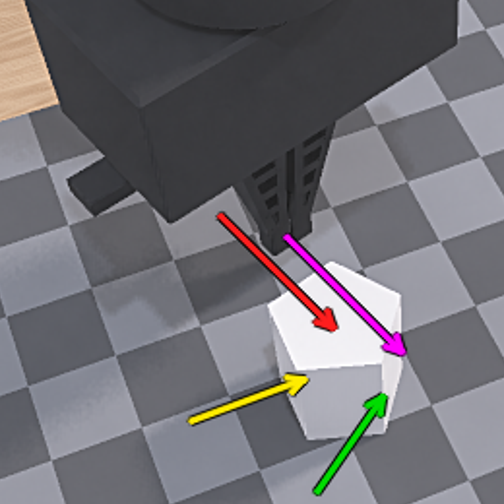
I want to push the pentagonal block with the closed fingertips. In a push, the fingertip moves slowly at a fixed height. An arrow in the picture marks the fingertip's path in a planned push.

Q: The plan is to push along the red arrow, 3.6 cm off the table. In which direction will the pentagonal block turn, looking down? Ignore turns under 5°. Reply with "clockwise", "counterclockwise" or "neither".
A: neither
